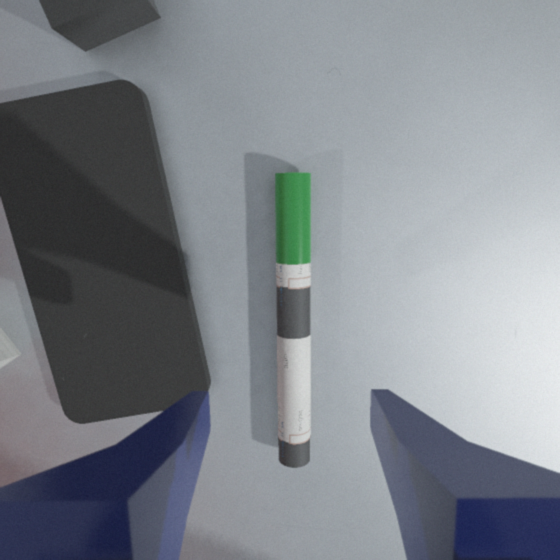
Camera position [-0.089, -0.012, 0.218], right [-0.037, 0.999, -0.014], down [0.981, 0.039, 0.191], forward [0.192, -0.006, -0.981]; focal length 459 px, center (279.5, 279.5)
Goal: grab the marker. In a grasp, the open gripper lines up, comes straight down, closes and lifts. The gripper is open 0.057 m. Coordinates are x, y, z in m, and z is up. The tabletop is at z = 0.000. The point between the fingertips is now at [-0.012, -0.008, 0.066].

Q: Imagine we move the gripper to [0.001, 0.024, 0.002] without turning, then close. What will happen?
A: A finger hits the marker on the way in.

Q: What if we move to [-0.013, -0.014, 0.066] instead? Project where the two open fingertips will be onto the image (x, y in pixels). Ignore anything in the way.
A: [194, 407] and [355, 405]

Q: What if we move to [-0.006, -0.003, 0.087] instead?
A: [214, 458] and [396, 457]

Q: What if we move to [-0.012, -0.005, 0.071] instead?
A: [218, 418] and [382, 416]
